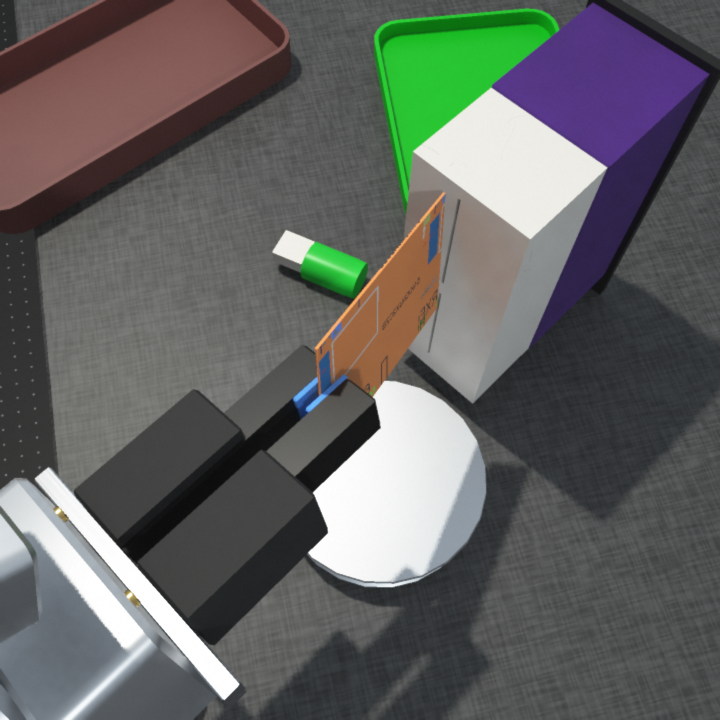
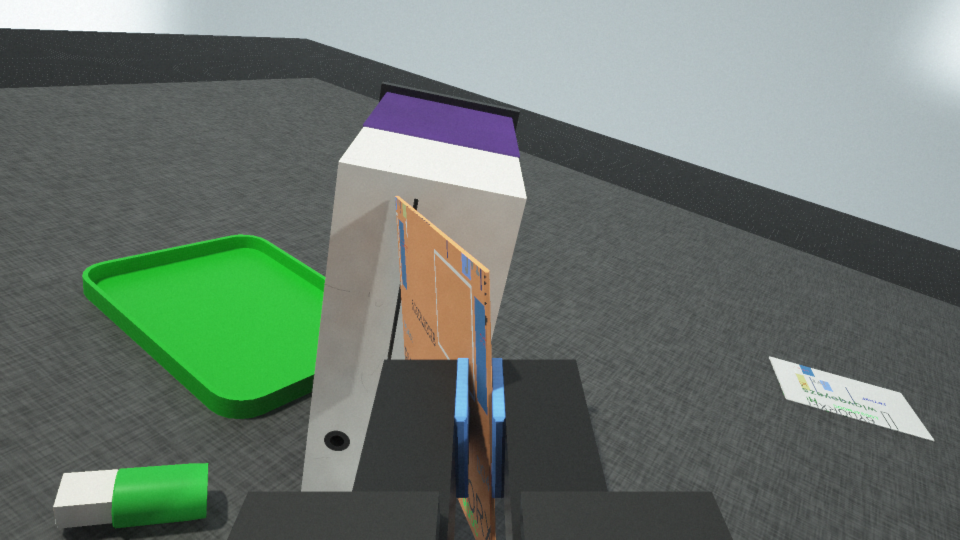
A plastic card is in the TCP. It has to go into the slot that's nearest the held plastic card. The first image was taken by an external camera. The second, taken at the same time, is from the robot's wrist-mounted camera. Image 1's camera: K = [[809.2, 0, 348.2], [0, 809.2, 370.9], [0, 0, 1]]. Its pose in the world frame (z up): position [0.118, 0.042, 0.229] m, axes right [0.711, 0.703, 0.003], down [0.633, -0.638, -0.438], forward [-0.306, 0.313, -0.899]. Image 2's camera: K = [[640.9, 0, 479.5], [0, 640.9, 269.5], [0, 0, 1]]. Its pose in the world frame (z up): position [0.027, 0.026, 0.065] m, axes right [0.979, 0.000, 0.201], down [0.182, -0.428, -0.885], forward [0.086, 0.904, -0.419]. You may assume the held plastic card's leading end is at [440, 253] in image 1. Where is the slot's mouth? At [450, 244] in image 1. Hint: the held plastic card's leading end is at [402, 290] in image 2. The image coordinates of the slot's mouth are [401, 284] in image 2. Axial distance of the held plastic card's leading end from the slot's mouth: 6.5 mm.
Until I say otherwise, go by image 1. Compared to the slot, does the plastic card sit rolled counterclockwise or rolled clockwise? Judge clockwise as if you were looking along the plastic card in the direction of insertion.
counterclockwise
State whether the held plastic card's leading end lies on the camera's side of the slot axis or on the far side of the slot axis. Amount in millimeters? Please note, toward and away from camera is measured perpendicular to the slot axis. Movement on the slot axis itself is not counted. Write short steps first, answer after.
Image 1: tip at [440, 253], slot at [450, 244]
Image 2: tip at [402, 290], slot at [401, 284]
Let g be the gap along the axis, d the offset away from image 1's camera, and s the offset downward in image 1
s ≈ 0.0 mm
In image 1 it looks 4.8 mm out along the axis: 0.87 g + 0.49 d = 4.8
In image 2 it looks 1.6 mm out along the axis: 0.46 g + 0.85 d + 0.26 s = 1.6
Solving: g = 6.4 mm, d = -1.6 mm
Final answer: camera's side, 1.6 mm
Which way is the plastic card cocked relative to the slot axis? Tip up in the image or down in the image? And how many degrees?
up, 8 degrees
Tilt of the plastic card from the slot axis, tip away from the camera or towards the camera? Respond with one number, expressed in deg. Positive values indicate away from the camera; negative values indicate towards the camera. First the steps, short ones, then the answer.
If it were straight, the plastic card would be seen about 61° from end-on
It's seen about 44° from end-on
Its tail end leans 61 - 44 = 17° towards the camera, so its tip points away from the camera
Final answer: 17
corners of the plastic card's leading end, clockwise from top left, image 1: [443, 195], [445, 196], [437, 304], [435, 304]
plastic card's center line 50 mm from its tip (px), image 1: [376, 337]
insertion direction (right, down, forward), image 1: [0.70, -0.64, 0.31]
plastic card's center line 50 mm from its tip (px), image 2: [441, 353]
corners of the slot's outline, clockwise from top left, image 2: [413, 202], [418, 202], [391, 358], [387, 357]
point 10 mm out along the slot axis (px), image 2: [397, 300]
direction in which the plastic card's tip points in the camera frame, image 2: [-0.28, -0.24, 0.93]
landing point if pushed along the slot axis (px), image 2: [404, 280]
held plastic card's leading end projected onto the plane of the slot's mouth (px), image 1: [451, 243]
